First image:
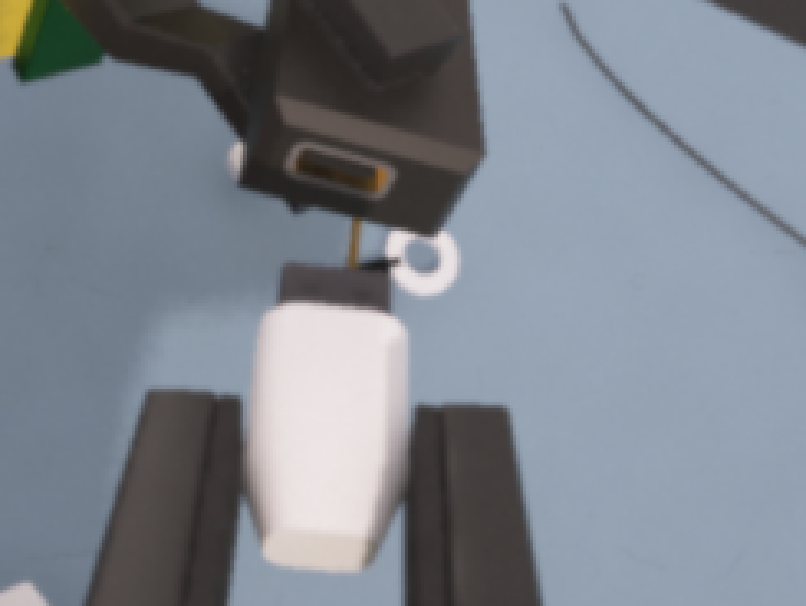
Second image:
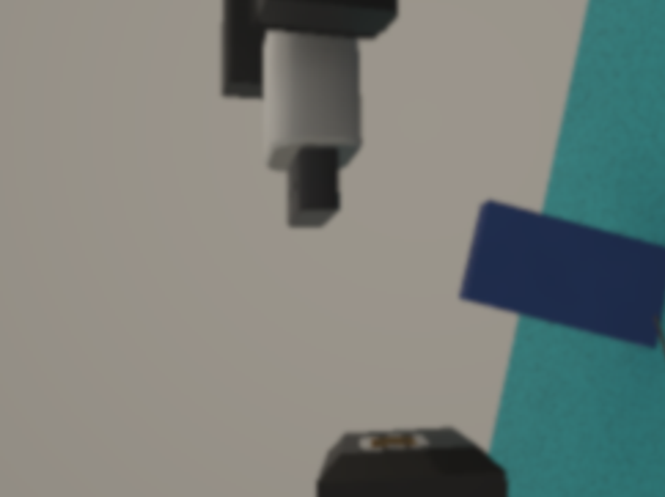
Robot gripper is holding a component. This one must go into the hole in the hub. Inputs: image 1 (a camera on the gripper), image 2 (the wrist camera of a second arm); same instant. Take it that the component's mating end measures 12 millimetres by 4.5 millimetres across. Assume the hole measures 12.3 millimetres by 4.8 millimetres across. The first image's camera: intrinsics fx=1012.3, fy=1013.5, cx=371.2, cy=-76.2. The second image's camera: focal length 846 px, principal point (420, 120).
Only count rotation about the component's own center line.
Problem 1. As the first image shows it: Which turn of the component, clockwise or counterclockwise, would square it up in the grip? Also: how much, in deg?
Counterclockwise, 5°
